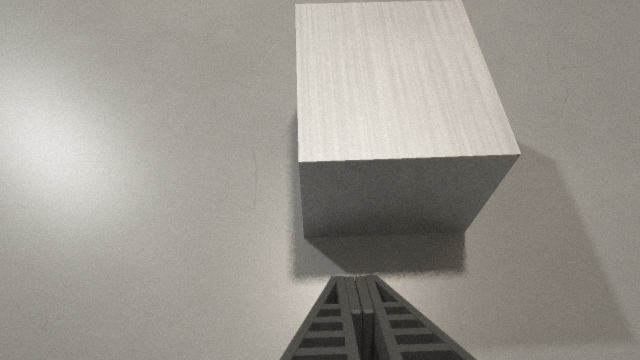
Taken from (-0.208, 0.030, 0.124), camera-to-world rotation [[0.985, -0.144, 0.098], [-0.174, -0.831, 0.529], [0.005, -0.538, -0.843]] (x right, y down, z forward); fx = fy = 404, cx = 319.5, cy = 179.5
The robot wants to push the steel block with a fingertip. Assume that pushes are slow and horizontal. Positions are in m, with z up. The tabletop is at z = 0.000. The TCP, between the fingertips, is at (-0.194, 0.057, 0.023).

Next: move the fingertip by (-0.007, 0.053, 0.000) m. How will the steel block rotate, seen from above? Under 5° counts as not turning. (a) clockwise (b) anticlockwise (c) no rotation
a
